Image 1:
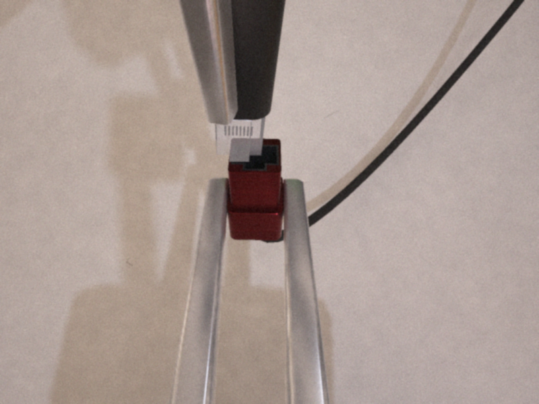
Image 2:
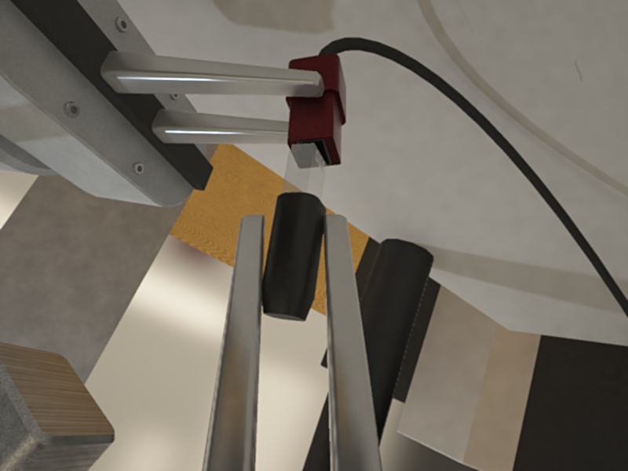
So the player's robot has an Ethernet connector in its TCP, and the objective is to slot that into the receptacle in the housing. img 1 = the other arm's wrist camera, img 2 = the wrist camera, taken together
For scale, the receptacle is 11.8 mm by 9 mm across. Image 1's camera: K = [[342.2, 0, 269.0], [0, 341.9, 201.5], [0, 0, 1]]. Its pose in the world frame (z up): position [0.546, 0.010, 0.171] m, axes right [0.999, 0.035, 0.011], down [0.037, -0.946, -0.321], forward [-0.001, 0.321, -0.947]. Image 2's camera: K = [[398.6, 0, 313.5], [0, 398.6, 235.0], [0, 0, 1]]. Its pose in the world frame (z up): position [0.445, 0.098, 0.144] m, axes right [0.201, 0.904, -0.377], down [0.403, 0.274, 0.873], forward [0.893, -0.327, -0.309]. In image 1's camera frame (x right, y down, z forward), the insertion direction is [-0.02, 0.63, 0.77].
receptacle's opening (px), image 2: (315, 153)
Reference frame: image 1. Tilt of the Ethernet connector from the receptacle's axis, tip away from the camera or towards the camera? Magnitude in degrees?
away, 7°
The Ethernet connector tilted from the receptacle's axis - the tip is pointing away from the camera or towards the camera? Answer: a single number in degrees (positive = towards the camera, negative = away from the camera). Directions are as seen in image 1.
-7
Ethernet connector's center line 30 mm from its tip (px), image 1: (242, 42)
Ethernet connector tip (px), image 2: (309, 154)
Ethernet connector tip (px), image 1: (238, 146)
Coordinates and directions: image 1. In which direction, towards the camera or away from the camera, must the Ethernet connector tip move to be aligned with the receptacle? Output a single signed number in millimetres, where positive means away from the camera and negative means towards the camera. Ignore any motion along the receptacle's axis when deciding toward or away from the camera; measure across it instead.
0.1
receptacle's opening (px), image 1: (255, 154)
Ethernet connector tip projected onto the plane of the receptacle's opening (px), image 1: (239, 155)
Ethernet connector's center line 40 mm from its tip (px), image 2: (288, 292)
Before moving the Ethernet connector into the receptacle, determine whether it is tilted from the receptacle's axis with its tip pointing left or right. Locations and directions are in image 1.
left
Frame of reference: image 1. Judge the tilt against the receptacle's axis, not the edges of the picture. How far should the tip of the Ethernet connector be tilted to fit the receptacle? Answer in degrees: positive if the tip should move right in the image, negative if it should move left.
+4°
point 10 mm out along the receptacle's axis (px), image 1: (254, 125)
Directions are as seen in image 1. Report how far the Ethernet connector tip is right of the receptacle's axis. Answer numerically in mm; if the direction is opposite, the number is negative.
-4.4
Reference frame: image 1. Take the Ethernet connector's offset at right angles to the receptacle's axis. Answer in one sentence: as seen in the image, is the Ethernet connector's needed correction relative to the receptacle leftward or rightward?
Its needed correction is rightward.
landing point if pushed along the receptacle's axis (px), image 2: (310, 144)
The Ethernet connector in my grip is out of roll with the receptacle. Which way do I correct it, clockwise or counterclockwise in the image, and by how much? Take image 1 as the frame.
Clockwise, by 4°.
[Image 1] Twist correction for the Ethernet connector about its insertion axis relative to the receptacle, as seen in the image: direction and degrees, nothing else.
clockwise 4°
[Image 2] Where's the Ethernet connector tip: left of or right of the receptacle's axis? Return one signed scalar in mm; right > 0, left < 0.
-1.5
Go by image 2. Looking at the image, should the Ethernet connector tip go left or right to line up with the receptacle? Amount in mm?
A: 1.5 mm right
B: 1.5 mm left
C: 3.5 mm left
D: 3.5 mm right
A
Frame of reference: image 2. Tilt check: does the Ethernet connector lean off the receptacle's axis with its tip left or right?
right
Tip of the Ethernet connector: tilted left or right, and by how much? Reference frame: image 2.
Right by 6°
